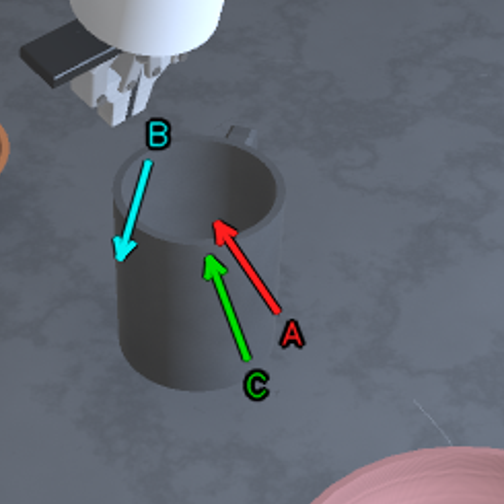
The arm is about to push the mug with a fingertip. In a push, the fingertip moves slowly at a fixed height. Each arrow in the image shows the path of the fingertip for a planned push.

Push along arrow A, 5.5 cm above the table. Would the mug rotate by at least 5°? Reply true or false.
true
